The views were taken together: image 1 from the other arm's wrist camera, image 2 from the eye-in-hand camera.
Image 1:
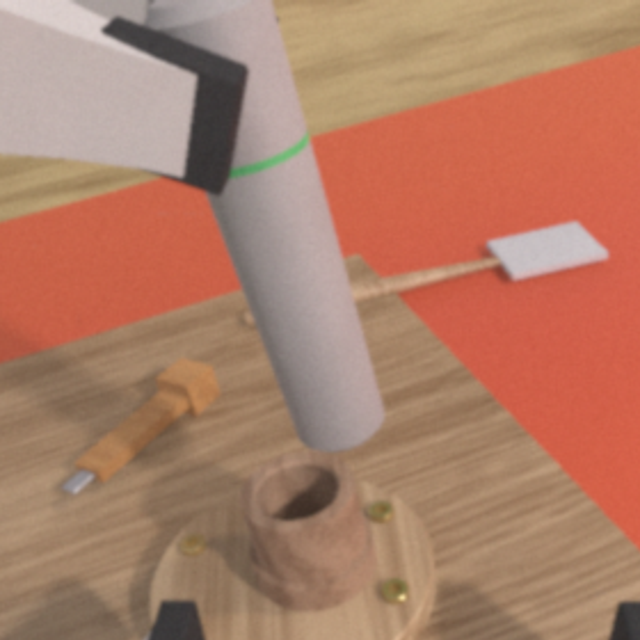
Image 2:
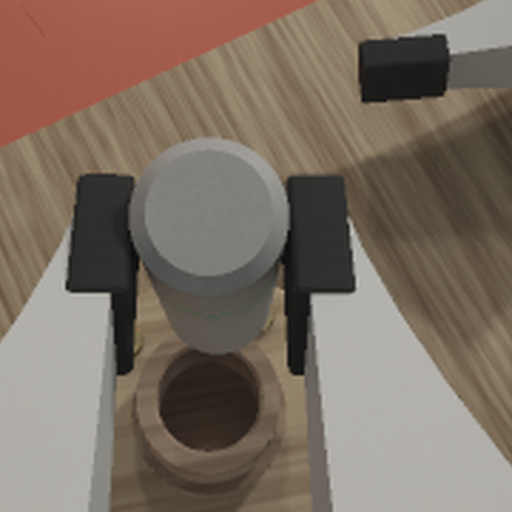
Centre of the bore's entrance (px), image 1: (296, 489)
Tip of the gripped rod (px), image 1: (343, 429)
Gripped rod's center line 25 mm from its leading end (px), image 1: (309, 325)
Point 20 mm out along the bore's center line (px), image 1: (278, 420)
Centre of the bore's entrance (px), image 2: (208, 397)
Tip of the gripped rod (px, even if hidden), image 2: (217, 300)
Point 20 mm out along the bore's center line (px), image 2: (207, 378)
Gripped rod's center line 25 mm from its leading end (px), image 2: (215, 279)
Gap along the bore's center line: 18.0 mm
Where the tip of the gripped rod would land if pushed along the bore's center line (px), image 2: (217, 323)
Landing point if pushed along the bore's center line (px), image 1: (355, 492)
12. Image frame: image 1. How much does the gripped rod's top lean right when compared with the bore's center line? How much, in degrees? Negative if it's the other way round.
-6
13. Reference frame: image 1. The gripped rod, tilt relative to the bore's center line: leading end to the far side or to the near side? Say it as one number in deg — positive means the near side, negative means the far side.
3
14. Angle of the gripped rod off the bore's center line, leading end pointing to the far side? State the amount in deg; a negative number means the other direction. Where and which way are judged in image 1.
-3
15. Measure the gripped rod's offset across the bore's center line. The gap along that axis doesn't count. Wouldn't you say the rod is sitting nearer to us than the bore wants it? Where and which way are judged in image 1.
Yes
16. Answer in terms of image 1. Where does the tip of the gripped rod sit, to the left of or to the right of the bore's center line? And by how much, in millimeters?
Right, 12.9 mm
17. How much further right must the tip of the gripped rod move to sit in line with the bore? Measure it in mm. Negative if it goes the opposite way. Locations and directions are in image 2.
-1.8
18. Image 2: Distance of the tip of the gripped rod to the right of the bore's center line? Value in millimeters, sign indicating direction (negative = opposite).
1.8
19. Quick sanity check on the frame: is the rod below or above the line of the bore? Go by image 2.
Above
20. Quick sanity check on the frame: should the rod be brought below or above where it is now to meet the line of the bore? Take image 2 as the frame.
Below
